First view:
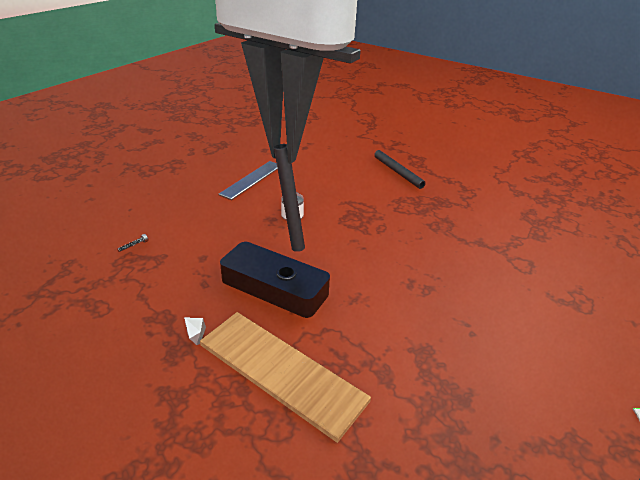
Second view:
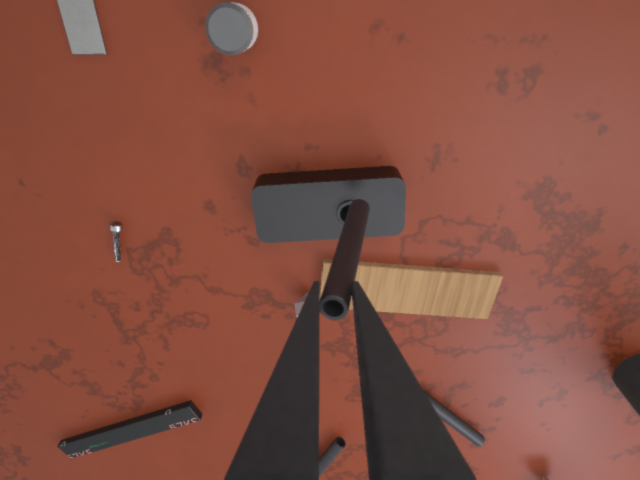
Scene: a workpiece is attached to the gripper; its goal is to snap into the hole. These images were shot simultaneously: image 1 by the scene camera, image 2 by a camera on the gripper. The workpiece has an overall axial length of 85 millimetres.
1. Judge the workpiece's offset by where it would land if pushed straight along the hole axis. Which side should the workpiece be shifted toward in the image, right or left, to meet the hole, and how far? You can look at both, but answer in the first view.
Left, 10 mm
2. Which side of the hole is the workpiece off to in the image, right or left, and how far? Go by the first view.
Right, 10 mm
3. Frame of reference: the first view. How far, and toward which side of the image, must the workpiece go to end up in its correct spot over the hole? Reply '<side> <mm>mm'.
left 10mm
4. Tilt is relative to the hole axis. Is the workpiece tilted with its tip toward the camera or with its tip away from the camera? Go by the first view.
It's tilted 6° with its tip toward the camera.
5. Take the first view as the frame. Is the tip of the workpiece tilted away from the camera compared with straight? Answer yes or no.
no
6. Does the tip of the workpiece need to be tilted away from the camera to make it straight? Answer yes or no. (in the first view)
yes
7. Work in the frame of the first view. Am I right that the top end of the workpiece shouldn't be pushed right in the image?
No
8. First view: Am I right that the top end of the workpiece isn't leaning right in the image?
Yes
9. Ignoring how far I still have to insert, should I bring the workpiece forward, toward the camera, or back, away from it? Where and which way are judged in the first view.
I should bring it forward.
